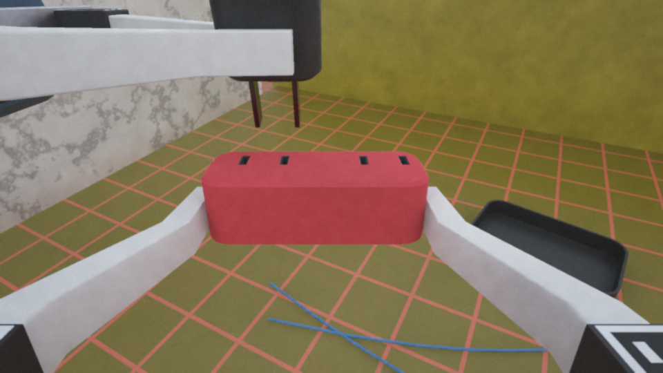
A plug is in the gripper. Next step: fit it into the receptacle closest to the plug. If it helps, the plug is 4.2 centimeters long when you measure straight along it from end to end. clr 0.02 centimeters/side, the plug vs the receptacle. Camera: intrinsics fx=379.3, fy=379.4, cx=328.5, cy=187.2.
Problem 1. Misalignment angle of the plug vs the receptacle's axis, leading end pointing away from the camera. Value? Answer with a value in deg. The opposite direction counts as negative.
+15
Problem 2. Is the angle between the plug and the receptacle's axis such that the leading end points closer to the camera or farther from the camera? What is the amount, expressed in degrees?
15° farther
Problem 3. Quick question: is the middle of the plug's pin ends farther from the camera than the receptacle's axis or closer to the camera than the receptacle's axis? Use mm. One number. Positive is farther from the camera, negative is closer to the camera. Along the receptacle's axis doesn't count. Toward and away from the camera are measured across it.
+8.6
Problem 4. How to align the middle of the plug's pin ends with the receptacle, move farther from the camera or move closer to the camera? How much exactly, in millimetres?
8.6 mm closer
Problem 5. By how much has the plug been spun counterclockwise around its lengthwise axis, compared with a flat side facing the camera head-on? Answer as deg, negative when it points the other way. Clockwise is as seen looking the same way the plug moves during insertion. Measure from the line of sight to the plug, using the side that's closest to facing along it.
-9
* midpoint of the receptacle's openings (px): [264, 160]
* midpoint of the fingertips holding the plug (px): [295, 47]
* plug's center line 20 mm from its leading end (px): [272, 64]
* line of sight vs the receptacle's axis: 68°
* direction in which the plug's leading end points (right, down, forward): [0.00, 0.75, 0.66]
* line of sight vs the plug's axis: 58°
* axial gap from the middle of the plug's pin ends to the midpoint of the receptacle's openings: 9.3 mm
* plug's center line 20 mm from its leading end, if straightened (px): [274, 59]
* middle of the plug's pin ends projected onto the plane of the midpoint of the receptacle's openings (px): [280, 149]
